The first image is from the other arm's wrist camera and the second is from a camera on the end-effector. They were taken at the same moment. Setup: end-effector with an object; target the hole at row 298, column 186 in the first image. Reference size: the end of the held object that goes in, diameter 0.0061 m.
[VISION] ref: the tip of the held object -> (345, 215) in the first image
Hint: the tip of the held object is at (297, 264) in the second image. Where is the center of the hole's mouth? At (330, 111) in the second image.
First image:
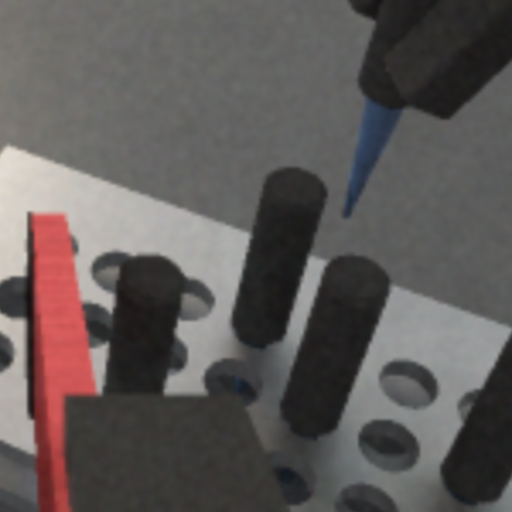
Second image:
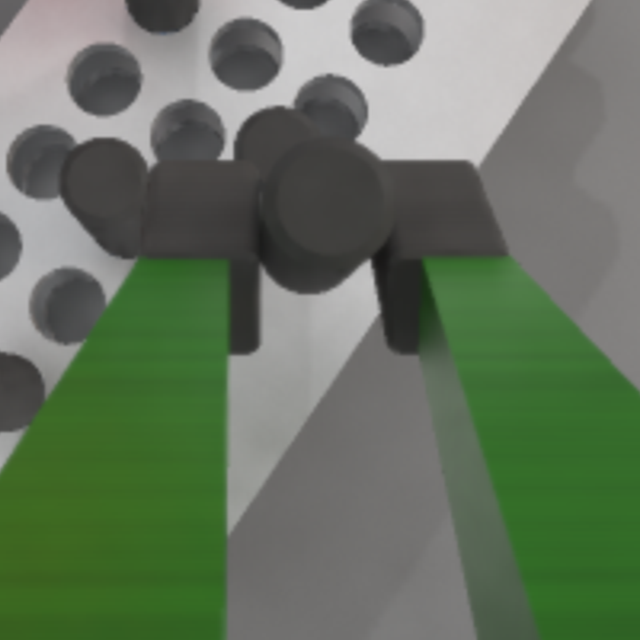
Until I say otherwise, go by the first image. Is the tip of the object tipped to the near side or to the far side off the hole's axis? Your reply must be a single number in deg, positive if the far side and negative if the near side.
-1

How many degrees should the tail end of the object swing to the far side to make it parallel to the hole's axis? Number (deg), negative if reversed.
-1
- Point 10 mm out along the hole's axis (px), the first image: (193, 262)
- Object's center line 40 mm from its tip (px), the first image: (414, 20)
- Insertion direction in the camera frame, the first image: [-0.01, 0.68, 0.73]
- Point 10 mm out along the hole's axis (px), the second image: (334, 96)
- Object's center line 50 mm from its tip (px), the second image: (321, 218)
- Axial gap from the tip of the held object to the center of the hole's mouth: 24 mm
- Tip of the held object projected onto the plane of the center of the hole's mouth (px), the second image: (290, 281)
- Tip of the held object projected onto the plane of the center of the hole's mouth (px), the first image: (315, 308)
